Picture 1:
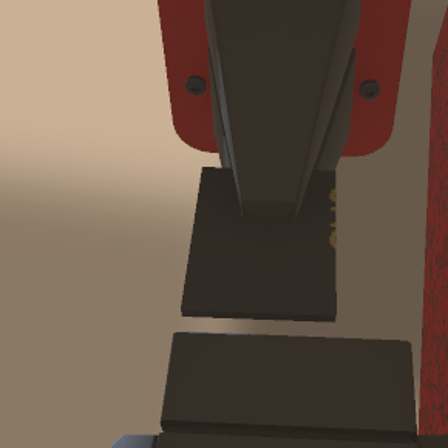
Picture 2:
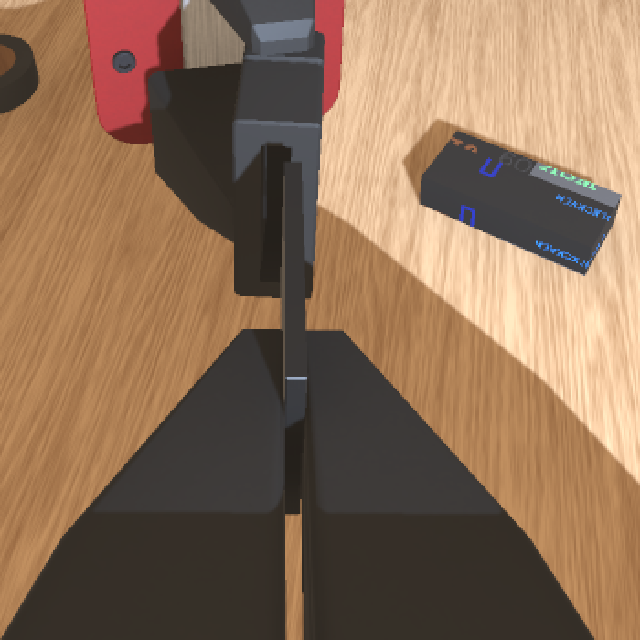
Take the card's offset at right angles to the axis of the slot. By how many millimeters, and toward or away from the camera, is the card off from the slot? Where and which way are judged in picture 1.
2.6 mm away from the camera.
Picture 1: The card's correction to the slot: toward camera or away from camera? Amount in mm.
Toward camera, 2.6 mm.
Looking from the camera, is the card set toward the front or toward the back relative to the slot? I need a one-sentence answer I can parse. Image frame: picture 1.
It is set toward the back.
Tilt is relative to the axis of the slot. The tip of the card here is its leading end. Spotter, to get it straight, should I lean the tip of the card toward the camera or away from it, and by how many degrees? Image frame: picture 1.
Away from the camera, 3.2°
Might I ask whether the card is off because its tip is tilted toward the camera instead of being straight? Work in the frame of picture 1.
Yes
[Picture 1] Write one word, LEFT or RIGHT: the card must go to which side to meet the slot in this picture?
RIGHT
